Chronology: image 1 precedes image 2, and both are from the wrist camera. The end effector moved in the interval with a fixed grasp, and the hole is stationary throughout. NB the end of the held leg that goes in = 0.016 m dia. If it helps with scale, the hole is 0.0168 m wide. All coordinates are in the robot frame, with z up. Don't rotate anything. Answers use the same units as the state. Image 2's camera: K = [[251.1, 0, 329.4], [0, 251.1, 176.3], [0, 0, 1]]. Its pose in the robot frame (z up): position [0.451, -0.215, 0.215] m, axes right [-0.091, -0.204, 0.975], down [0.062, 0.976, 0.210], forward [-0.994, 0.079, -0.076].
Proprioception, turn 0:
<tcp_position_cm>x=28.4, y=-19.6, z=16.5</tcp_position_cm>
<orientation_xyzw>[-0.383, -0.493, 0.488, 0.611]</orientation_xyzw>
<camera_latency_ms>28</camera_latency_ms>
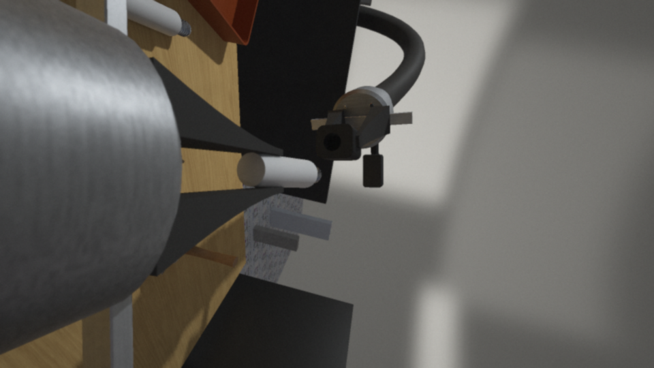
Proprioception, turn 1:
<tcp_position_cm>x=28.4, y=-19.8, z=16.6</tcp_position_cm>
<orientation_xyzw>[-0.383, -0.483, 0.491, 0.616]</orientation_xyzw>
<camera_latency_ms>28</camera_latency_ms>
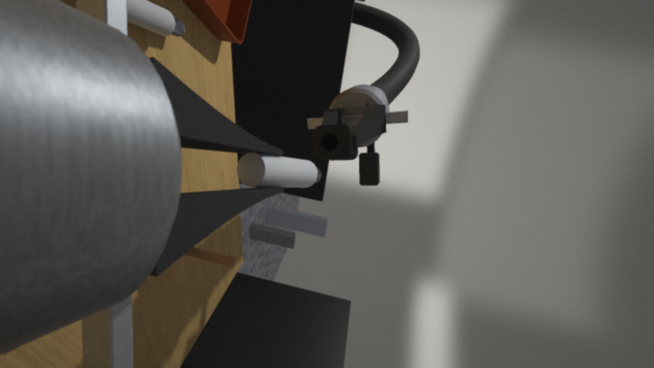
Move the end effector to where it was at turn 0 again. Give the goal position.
x=28.4, y=-19.6, z=16.5
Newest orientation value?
[-0.383, -0.483, 0.491, 0.616]
